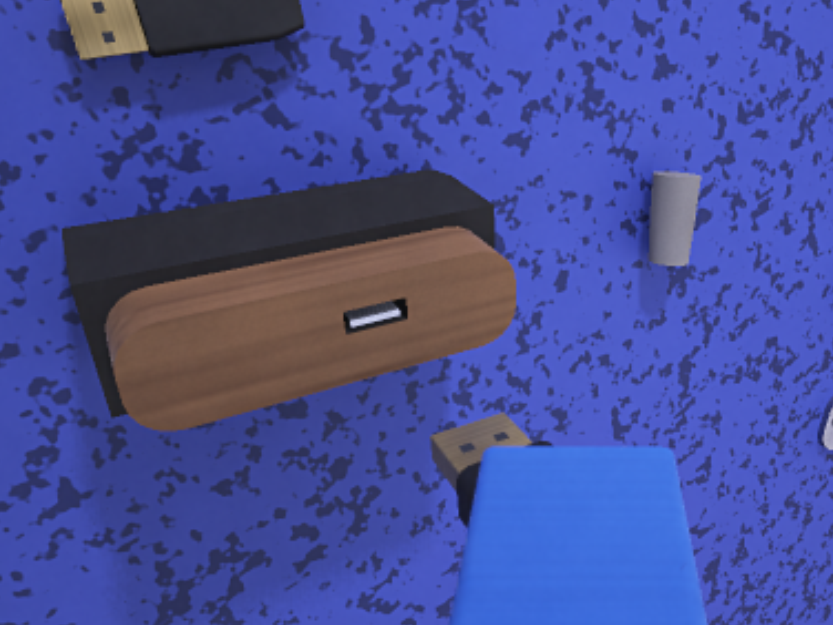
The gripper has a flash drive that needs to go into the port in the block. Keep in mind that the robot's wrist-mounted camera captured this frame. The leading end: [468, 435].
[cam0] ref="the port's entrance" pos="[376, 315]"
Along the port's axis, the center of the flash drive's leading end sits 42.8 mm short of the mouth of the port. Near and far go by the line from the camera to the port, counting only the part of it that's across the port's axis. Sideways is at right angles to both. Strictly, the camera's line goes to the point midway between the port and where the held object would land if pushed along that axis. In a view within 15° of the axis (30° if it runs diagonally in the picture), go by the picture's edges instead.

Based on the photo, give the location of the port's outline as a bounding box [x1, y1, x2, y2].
[342, 297, 408, 334]
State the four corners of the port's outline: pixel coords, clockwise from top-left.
[342, 312], [406, 297], [408, 319], [345, 334]
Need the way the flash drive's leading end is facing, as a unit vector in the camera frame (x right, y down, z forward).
[-0.52, -0.39, 0.76]
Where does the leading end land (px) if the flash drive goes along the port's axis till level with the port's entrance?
[370, 316]
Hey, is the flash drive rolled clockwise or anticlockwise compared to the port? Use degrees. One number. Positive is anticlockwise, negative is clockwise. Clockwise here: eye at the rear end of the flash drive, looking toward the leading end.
0.0
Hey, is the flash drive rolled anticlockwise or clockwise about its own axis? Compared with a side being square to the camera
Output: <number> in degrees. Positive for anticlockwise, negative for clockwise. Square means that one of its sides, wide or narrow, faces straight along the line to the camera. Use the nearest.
-28.6
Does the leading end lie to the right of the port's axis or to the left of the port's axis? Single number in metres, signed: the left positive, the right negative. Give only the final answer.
0.001
